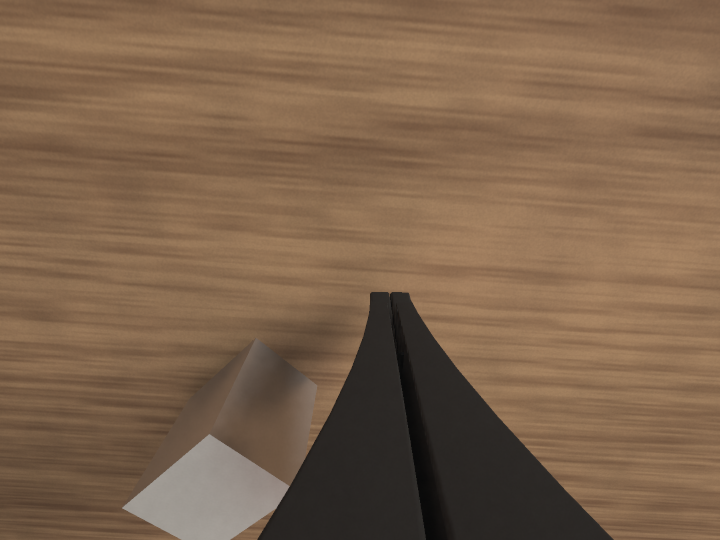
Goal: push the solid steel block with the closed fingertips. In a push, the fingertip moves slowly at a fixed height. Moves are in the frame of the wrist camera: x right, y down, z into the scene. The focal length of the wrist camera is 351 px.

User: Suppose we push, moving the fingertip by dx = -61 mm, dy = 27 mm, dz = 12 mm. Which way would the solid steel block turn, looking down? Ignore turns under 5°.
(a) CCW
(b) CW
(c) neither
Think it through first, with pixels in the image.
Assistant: The push goes from (388, 316) to (226, 383).
In the image, it goes mostly left.
The center of mass is at (234, 437). Projected to the push's height, it's at (243, 415).
The push's line passes above the center of mass.
Pushing left, above the center of mass, turns it counterclockwise.
Answer: a
